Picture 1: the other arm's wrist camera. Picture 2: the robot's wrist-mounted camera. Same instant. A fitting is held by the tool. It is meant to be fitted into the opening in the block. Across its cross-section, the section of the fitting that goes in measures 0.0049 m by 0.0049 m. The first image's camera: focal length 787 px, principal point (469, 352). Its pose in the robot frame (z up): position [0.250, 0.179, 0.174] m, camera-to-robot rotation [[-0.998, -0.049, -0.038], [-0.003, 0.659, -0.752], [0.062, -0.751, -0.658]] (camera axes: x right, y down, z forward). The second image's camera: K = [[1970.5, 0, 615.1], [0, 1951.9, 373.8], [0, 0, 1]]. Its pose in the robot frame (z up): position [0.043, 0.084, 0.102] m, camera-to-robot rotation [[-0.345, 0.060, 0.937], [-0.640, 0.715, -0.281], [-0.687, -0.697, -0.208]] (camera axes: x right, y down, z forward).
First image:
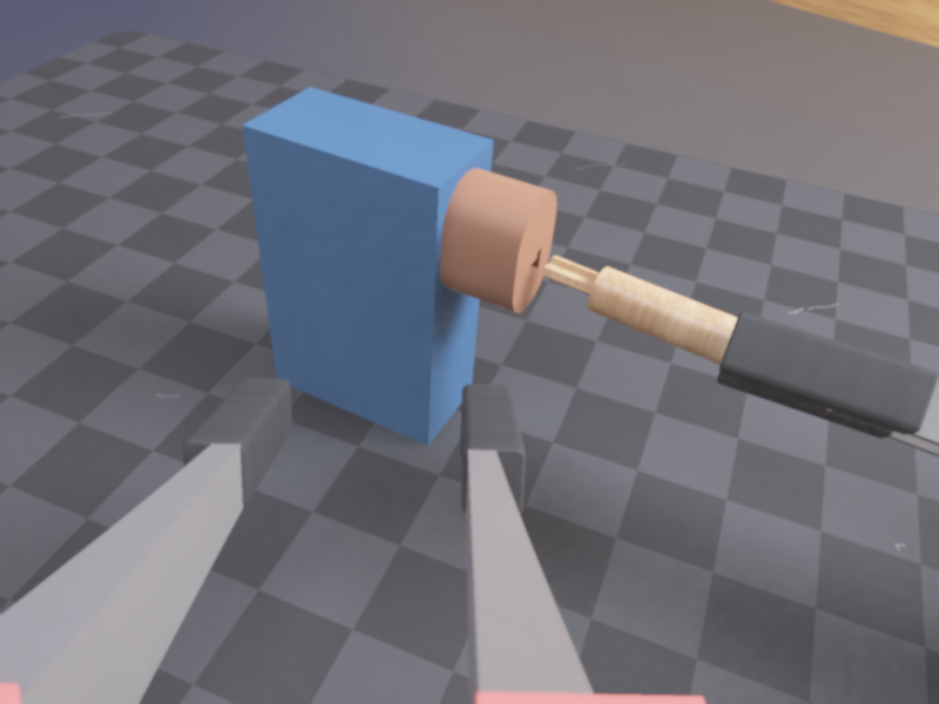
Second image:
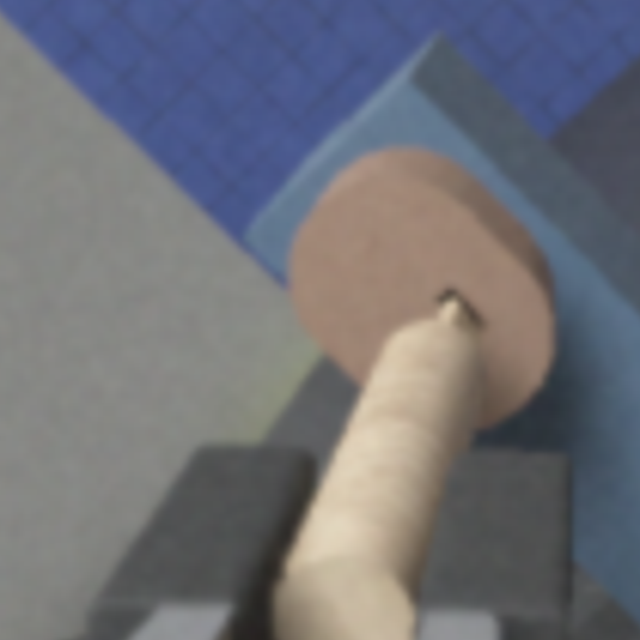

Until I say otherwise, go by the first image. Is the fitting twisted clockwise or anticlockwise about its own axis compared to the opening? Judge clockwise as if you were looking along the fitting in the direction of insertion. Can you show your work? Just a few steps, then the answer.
Across its leading end, its midline runs from (544, 278) to (550, 257)
Matched to the opening, that would run from (545, 277) to (548, 258)
So it's rolled about 17° clockwise
Final answer: clockwise
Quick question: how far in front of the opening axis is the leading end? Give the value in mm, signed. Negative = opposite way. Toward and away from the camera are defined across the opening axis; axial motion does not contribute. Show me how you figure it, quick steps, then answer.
The first image: leading end at (547, 267), opening at (535, 263)
The second image: leading end at (448, 329), opening at (450, 323)
Let g be the gap along the axis, d the offset away from the first image's camera, and s the offset downward in the first image
s ≈ 0.0 mm
In the first image it looks 2.8 mm out along the axis: 0.96 g + 0.27 d = 2.8
In the second image it looks 0.0 mm across the axis (right is positive): 0.92 d + 0.39 s = 0.0
Solving: g = 2.9 mm, d = 0.0 mm
Final answer: 0.0
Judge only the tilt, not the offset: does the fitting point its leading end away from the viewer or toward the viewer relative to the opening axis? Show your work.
If it were straight, the fitting would be seen about 75° from end-on
It's seen about 72° from end-on
Its tail end leans 75 - 72 = 3° toward the viewer, so its leading end points away from the viewer
Final answer: away
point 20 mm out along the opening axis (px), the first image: (621, 293)
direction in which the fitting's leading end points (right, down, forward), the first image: [-0.85, -0.40, 0.35]
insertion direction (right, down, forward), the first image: [-0.89, -0.34, 0.31]
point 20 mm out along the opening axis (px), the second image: (435, 378)
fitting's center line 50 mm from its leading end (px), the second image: (373, 539)
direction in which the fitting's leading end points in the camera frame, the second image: [0.03, -0.33, 0.94]
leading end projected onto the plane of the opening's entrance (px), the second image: (450, 322)
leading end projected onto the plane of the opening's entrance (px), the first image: (535, 263)
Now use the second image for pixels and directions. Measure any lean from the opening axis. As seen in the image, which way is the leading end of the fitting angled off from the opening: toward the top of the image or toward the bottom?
top
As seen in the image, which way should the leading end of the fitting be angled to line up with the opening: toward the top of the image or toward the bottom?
bottom
